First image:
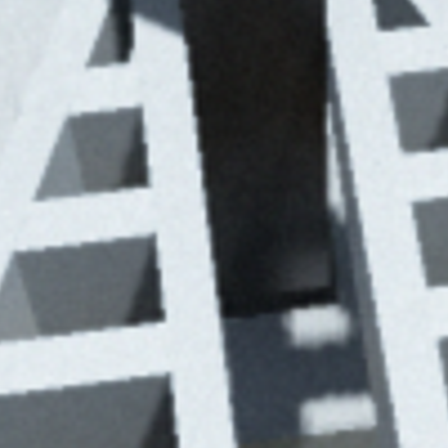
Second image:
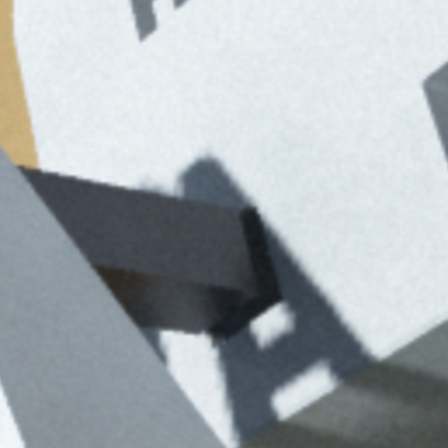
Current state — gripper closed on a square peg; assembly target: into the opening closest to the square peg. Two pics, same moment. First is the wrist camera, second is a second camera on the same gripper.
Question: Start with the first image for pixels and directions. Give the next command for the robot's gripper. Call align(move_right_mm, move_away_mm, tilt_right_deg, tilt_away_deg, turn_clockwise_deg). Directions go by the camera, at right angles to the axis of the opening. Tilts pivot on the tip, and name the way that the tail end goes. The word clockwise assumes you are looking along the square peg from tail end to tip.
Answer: align(0.0, -0.1, 0, 0, 0)
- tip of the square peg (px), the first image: (265, 242)
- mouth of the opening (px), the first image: (266, 251)
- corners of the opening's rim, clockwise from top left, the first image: (195, 202), (320, 186), (338, 302), (209, 319)
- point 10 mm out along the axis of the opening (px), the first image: (261, 185)
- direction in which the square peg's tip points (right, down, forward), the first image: [0.03, 0.50, 0.86]
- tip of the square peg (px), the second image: (219, 273)
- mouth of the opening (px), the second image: (232, 276)
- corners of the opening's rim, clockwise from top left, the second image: (187, 255), (254, 204), (280, 299), (210, 348)
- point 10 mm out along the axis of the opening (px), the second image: (129, 258)
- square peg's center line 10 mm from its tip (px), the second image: (116, 254)
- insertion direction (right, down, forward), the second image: [0.86, 0.16, 0.48]
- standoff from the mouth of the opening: 1.2 mm
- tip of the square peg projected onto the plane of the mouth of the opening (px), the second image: (232, 275)
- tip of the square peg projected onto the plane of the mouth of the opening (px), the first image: (265, 249)
